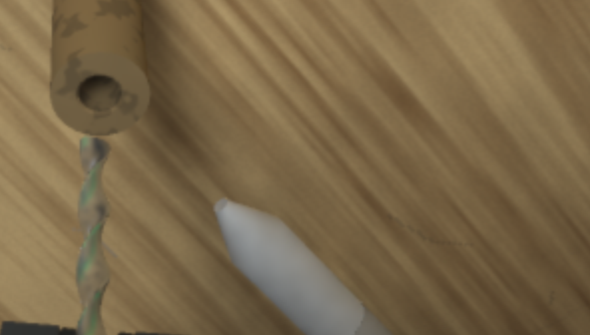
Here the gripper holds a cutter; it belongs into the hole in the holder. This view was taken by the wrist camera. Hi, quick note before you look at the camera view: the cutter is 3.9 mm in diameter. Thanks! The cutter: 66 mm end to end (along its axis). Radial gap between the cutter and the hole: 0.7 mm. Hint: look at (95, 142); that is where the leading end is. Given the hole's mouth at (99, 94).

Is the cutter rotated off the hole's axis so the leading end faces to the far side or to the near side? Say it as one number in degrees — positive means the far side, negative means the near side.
-9

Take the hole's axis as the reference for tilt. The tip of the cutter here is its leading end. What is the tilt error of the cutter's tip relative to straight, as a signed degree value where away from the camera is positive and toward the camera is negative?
-9°

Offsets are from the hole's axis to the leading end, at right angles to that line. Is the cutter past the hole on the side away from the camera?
Yes

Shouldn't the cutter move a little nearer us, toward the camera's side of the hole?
Yes

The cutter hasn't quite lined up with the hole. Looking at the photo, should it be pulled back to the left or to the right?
It should be pulled back to the right.

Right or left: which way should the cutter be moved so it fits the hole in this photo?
right

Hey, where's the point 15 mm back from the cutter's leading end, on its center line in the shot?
(93, 234)

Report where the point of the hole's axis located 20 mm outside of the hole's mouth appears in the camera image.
(103, 194)

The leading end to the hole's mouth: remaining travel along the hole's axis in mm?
3 mm

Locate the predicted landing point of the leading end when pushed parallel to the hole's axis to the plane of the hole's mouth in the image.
(94, 129)
